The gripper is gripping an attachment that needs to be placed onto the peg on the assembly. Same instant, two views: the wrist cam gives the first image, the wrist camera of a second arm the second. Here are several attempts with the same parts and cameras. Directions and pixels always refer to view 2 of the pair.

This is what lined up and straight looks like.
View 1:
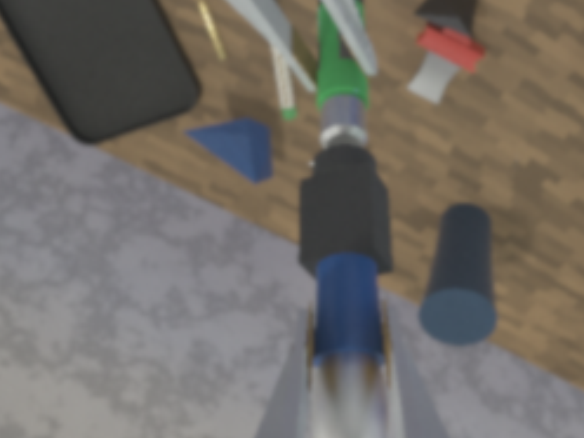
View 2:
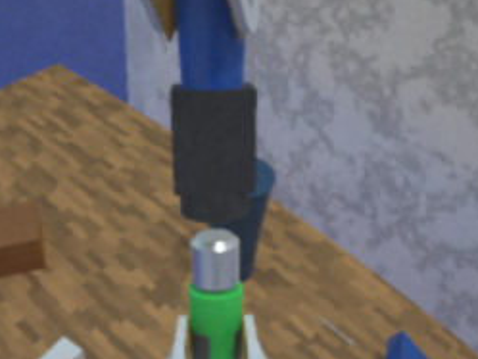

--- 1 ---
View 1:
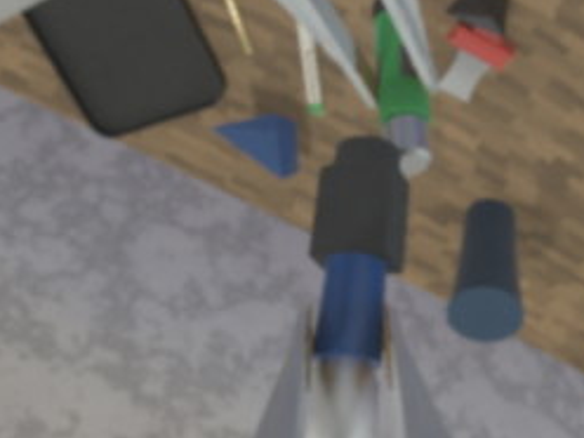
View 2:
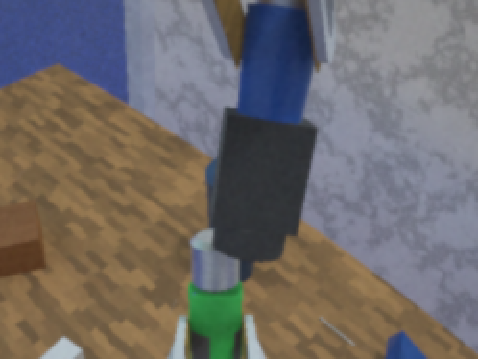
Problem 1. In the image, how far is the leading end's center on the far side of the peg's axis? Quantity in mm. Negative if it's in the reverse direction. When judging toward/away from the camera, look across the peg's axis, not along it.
-13.8
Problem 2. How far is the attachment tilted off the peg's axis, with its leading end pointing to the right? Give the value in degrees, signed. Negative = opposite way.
-8
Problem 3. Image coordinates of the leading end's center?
(247, 248)
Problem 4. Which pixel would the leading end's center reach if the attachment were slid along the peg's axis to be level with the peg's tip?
(247, 253)

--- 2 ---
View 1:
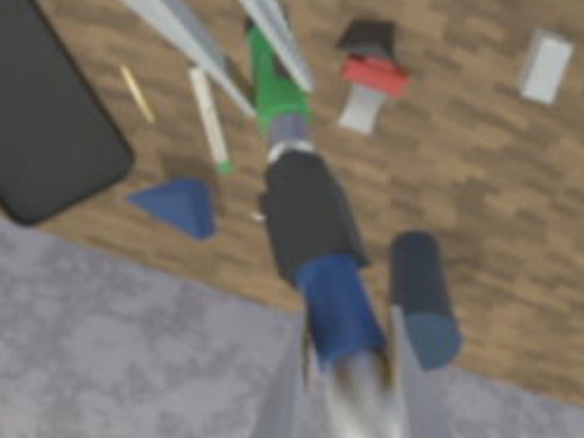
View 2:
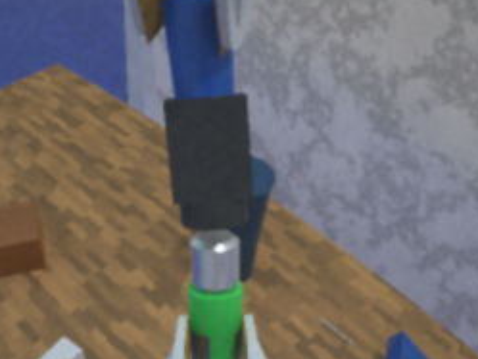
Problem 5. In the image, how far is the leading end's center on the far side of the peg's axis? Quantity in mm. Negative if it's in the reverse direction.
0.0
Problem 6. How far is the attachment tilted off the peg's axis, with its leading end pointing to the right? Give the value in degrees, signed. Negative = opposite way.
+4
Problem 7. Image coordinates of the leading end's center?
(214, 221)
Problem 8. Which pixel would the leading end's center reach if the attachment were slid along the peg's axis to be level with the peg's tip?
(214, 235)

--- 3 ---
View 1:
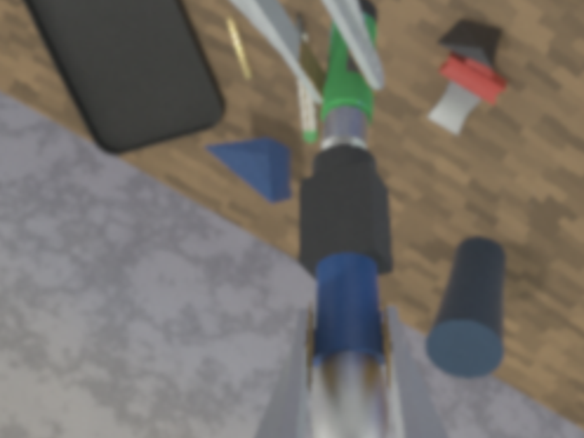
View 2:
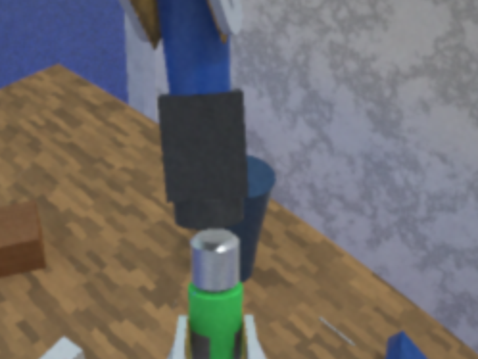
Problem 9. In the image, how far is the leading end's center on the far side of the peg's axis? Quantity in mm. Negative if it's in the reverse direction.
-2.7
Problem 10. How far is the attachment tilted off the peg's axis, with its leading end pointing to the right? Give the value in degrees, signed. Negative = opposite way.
+3
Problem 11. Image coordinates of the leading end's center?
(209, 220)
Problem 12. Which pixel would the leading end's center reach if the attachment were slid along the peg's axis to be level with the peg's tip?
(209, 239)
